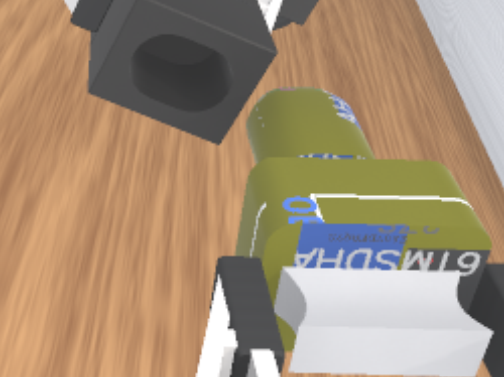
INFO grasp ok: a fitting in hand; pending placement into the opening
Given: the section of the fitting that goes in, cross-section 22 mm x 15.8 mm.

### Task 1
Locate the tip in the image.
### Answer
[295, 112]
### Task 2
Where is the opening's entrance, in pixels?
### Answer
[180, 74]
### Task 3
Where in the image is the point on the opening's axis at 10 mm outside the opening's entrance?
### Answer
[184, 98]
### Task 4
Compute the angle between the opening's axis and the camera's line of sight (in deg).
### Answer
29
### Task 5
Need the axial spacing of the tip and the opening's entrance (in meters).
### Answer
0.001
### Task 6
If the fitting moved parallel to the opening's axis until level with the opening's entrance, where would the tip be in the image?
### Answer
[294, 111]
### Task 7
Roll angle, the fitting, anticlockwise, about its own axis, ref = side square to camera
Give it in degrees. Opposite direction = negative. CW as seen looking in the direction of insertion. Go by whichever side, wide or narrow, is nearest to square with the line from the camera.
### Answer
-26
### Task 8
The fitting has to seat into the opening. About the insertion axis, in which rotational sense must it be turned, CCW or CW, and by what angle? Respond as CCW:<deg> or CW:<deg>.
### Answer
CW:22
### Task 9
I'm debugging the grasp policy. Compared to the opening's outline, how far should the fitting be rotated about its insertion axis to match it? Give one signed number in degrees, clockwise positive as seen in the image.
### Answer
22°
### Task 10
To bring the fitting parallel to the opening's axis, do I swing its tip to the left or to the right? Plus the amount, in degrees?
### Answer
1° right
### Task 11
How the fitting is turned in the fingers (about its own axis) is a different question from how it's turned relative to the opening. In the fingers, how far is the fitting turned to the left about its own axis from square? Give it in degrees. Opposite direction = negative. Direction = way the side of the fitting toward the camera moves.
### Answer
0
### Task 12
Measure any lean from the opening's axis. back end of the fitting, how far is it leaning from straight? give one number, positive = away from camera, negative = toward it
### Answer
+4°
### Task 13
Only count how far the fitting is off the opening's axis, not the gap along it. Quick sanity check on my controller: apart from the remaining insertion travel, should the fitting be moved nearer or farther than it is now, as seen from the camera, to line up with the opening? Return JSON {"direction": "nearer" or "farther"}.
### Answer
{"direction": "nearer"}
